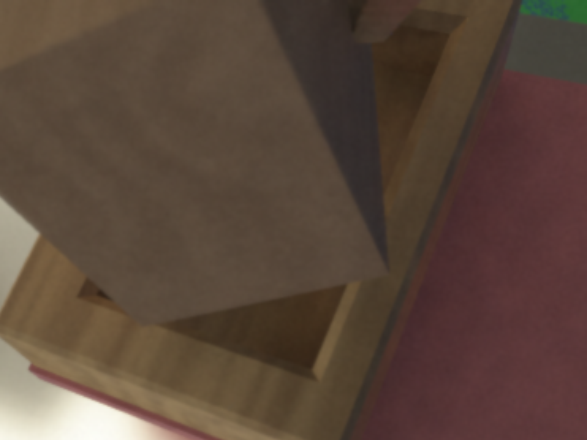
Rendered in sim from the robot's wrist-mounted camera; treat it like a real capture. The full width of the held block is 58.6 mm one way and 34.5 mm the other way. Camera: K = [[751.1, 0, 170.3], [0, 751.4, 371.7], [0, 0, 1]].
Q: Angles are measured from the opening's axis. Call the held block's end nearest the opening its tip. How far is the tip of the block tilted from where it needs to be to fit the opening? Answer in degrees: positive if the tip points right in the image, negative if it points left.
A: +14°
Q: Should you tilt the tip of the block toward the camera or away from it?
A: away
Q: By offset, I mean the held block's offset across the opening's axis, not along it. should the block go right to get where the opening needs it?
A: yes
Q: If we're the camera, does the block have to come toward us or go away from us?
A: away from us
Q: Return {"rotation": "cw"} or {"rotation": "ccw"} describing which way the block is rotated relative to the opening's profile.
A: {"rotation": "ccw"}
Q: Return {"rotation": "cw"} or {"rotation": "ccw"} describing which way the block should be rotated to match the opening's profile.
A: {"rotation": "cw"}
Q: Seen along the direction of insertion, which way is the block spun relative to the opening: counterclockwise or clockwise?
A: It's spun counterclockwise.
